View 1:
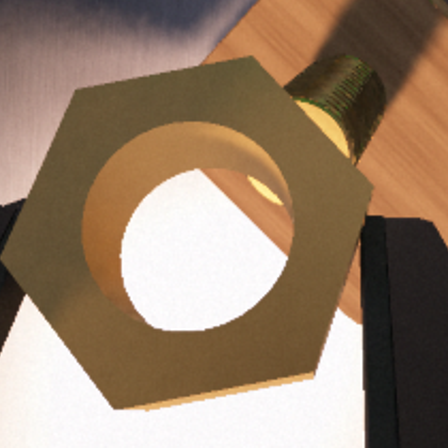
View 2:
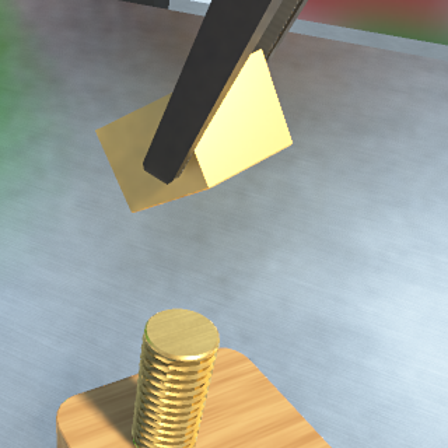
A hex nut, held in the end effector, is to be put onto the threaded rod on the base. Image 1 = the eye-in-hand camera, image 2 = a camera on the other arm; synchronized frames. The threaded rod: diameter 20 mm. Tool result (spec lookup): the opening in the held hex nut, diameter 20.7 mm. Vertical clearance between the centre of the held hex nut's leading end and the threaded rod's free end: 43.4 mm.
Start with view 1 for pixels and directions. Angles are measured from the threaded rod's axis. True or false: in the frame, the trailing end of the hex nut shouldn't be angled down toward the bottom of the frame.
False
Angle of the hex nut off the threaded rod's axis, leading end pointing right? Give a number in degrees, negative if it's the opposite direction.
-9
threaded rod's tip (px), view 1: (294, 154)
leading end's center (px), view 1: (209, 253)
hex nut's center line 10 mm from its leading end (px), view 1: (197, 236)
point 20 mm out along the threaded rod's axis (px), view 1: (262, 192)
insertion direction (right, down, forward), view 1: [0.25, -0.26, 0.93]
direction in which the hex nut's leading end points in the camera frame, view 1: [0.05, 0.30, 0.95]
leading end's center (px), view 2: (208, 173)
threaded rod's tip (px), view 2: (182, 331)
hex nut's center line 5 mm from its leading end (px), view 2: (199, 149)
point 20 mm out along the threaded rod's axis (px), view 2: (193, 267)
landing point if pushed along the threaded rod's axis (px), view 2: (181, 331)
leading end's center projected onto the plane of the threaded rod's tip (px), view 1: (294, 153)
